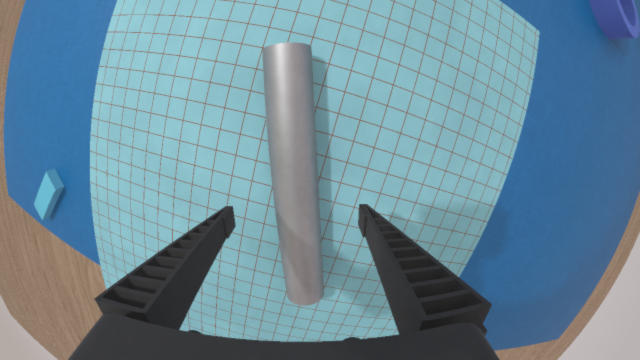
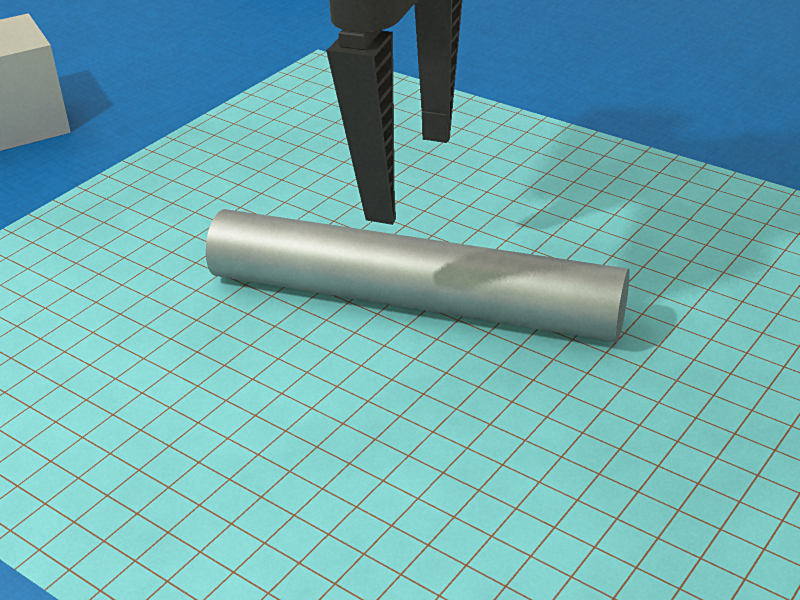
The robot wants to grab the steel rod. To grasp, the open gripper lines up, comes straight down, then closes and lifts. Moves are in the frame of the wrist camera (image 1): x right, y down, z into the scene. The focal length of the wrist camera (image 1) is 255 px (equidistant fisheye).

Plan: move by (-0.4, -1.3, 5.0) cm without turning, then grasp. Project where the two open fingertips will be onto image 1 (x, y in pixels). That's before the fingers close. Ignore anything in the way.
(251, 189) and (343, 187)

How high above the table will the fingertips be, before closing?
1.3 cm

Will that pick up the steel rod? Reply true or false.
true

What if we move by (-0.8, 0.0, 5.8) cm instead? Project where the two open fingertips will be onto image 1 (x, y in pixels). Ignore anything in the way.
(249, 205) and (336, 204)

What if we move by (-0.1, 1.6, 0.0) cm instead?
(234, 244) and (356, 243)

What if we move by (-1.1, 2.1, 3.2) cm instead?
(235, 239) and (334, 238)

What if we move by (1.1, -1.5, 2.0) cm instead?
(261, 187) and (371, 185)

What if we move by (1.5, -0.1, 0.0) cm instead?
(260, 214) and (384, 211)

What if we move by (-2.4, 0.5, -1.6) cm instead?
(183, 228) and (313, 230)

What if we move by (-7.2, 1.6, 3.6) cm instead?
(165, 226) and (245, 229)
